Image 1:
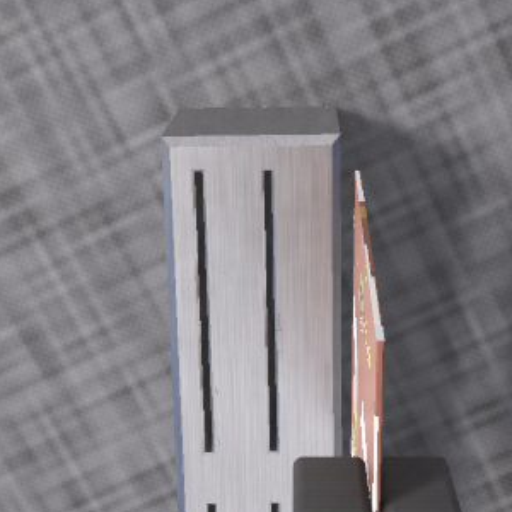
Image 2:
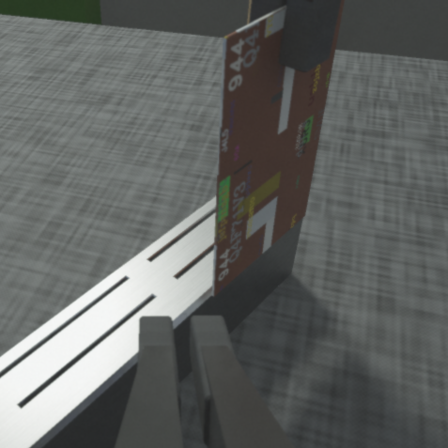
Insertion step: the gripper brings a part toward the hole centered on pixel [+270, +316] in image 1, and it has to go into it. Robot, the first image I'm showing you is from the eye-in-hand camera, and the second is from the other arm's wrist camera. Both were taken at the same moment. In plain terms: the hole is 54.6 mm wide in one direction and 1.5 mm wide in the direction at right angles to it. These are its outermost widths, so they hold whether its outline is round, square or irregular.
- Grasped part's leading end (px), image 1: [355, 315]
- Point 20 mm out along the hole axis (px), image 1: [267, 354]
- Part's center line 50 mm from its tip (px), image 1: [364, 430]
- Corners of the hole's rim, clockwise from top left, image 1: [263, 176], [271, 176], [277, 448], [269, 448]
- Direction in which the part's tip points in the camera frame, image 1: [0.02, -0.29, 0.96]
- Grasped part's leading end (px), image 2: [261, 253]
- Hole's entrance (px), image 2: [224, 237]
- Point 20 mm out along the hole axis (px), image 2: [228, 193]
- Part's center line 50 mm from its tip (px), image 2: [277, 128]
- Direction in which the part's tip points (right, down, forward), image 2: [0.05, 0.75, 0.65]
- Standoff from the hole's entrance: 1.5 mm
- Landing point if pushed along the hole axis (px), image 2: [261, 256]
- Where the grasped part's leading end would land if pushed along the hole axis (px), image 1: [355, 312]

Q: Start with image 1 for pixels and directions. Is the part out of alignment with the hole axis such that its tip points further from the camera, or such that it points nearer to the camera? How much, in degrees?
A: Nearer, 1°

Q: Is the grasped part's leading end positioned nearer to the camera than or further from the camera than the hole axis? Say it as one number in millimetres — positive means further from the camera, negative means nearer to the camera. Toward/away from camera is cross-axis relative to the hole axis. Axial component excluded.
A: -0.3

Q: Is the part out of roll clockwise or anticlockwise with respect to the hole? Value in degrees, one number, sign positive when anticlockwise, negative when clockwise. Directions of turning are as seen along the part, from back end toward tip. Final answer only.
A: -1
